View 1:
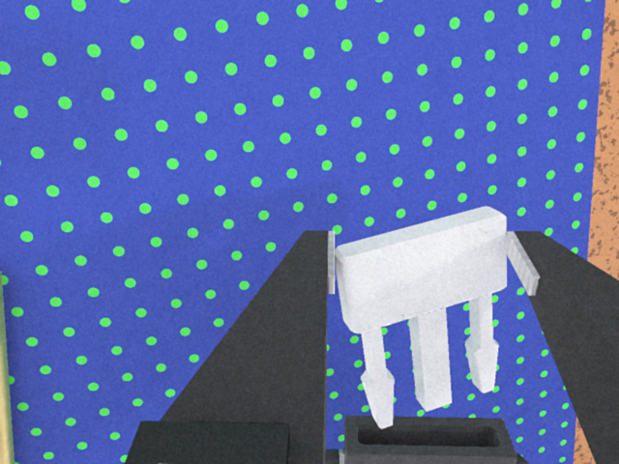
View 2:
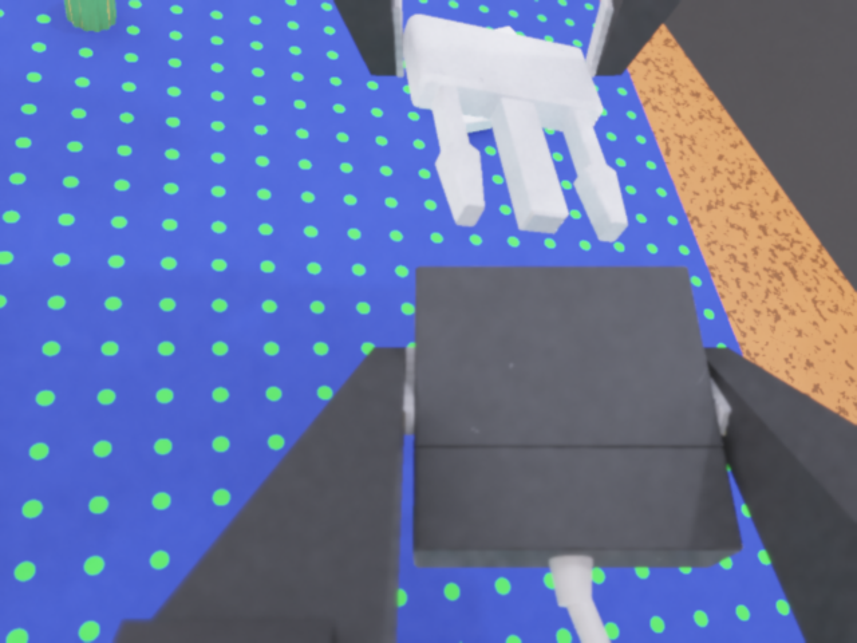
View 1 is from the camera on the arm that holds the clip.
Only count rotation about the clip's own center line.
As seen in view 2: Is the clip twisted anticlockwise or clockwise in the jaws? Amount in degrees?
Clockwise, 19°

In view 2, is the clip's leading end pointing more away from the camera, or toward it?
Toward

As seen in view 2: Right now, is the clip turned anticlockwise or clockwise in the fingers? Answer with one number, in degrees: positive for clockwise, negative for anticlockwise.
19

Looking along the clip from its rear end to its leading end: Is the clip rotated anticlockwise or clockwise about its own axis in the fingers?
Anticlockwise
